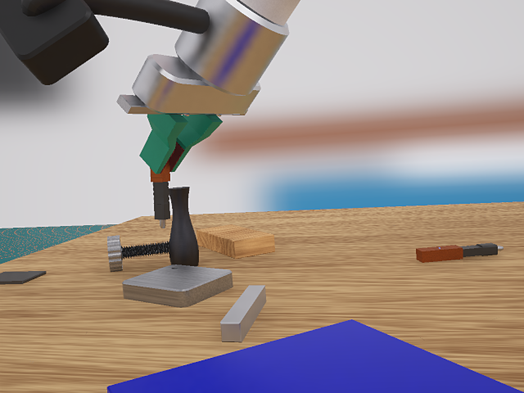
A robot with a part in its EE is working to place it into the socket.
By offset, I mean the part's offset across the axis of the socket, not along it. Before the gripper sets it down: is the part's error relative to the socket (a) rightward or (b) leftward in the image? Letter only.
b
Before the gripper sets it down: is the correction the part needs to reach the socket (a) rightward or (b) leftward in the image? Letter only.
a
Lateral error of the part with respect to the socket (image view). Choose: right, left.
Left
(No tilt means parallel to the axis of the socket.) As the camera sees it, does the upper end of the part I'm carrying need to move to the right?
No
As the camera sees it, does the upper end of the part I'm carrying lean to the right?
Yes
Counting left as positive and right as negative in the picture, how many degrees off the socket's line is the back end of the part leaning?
-2°
